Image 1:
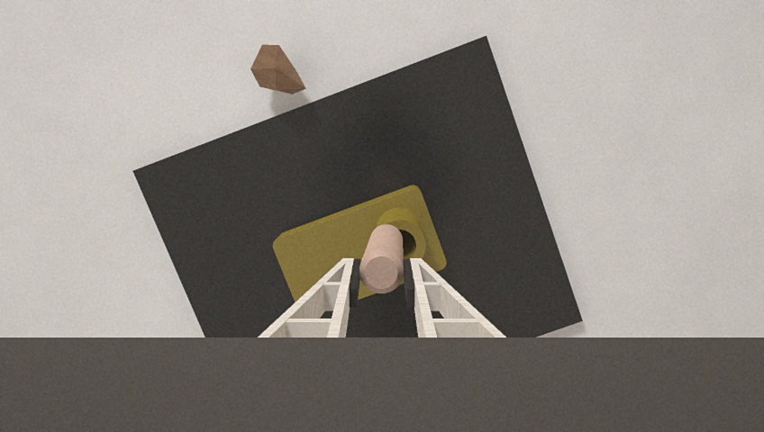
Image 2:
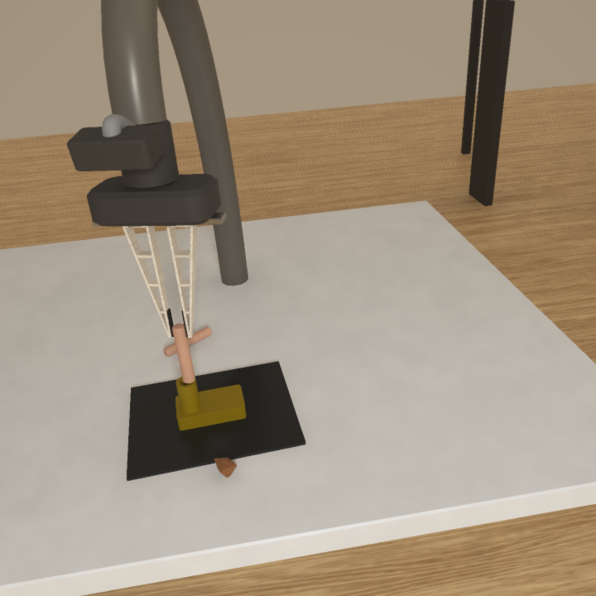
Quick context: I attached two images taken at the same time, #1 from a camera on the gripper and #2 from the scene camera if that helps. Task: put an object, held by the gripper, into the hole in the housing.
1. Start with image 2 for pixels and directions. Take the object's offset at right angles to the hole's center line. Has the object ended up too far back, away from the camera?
No

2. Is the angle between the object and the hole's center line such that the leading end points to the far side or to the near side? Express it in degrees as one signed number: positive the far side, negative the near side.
4

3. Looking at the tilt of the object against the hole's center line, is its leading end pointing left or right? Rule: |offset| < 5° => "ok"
ok

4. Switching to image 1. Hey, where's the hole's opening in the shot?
(399, 245)

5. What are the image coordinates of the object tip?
(386, 239)

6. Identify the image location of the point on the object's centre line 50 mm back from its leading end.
(383, 260)

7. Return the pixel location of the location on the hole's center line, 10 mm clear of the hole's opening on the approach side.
(400, 250)

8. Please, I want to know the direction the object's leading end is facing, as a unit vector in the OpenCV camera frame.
[0.03, -0.09, 1.00]

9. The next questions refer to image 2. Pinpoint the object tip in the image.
(189, 380)

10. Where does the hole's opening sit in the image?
(185, 381)

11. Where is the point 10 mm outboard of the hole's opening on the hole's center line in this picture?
(184, 373)

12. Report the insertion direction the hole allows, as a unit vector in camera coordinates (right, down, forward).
[0.06, 0.87, 0.49]

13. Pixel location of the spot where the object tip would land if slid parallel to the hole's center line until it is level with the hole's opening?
(189, 383)

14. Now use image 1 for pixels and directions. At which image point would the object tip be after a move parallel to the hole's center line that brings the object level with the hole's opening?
(386, 238)

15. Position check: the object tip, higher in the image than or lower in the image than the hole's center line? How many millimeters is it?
Higher, 3.0 mm

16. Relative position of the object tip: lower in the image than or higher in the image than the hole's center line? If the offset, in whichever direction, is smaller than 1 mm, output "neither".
Higher

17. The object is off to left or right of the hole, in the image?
Left

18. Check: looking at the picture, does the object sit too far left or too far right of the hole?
Too far left
